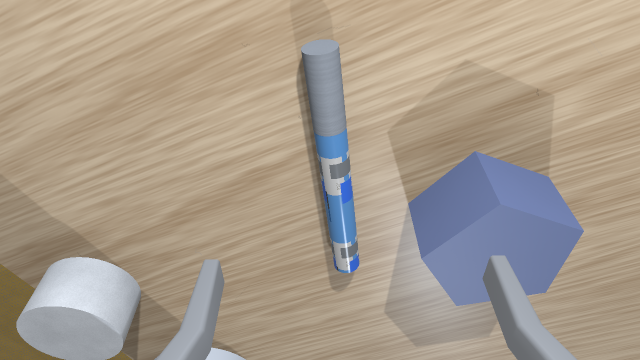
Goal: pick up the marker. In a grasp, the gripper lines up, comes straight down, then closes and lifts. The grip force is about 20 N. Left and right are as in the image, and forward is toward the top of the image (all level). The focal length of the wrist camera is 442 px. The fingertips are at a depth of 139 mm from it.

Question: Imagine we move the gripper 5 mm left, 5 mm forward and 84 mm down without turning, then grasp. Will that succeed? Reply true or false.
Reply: false

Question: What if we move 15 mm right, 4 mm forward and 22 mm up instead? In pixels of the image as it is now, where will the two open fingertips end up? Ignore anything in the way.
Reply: (262, 327) and (571, 322)

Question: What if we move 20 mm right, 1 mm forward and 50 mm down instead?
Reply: (292, 170) and (499, 167)

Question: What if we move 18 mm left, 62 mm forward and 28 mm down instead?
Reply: (142, 48) and (443, 43)

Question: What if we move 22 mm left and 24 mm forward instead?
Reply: (133, 217) and (428, 213)

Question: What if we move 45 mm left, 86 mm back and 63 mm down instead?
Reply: (180, 282) and (331, 280)

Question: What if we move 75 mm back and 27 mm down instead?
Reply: (254, 329) and (430, 327)
